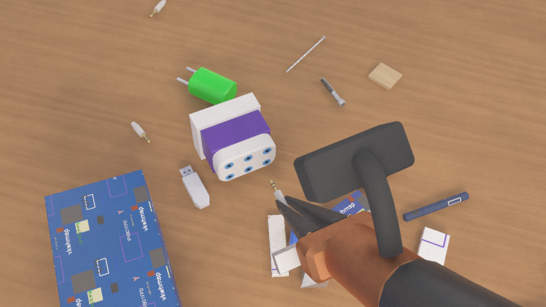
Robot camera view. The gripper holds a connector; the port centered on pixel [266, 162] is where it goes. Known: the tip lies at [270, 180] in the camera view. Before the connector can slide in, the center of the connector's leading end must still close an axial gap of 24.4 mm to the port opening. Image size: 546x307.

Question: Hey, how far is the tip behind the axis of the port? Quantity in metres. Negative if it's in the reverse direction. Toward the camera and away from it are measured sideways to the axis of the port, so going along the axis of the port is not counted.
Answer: -0.0082
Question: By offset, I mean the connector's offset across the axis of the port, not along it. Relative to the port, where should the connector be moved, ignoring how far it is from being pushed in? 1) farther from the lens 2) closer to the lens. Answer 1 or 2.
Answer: 1
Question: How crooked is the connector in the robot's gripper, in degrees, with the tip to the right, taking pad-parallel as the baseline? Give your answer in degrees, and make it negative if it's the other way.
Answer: 0
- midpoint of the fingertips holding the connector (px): [281, 201]
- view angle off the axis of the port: 62 degrees
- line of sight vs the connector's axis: 63 degrees
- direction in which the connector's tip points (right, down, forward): [-0.43, -0.75, 0.50]
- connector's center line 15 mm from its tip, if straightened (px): [277, 192]
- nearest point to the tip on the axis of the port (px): [277, 181]
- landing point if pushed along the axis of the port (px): [259, 161]
